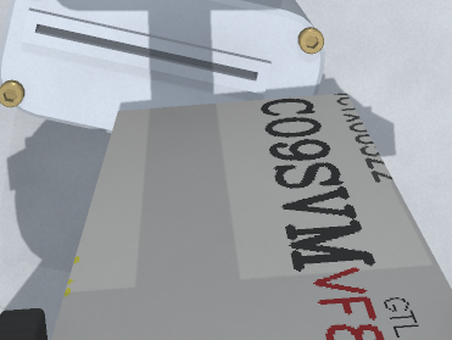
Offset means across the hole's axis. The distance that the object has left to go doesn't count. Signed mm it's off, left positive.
-19.6 mm
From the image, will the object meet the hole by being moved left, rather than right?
Yes
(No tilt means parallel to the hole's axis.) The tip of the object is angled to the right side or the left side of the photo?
It is angled to the right side.
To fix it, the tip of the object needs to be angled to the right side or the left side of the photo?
It needs to be angled to the left side.
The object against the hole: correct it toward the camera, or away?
toward the camera
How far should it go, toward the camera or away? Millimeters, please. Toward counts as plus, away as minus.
+11.2 mm
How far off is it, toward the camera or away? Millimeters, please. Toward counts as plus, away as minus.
-11.2 mm
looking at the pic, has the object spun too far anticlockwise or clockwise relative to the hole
anticlockwise
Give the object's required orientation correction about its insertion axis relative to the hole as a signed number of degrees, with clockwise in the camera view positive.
18.1°
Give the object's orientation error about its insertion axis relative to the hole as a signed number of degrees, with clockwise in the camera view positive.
-18.1°
